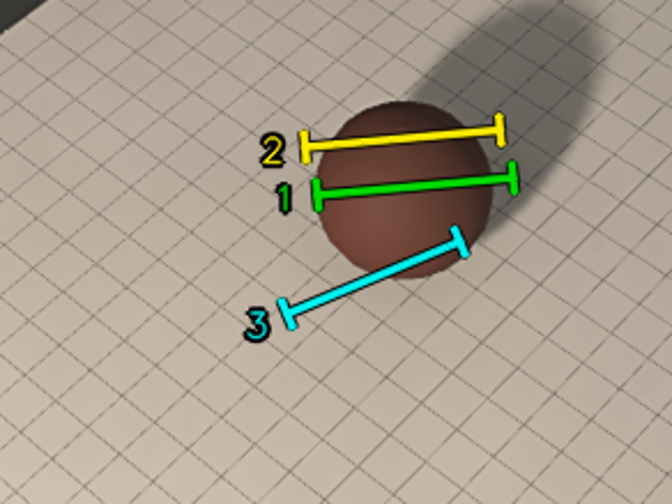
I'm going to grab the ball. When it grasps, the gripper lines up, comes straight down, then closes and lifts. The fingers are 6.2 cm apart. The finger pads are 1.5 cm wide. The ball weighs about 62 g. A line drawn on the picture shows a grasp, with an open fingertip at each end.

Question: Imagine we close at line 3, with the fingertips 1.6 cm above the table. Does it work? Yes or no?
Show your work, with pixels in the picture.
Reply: Open fingertips: (287, 314) and (459, 241)
Way in: a finger hits the ball at (449, 155).
Answer: No
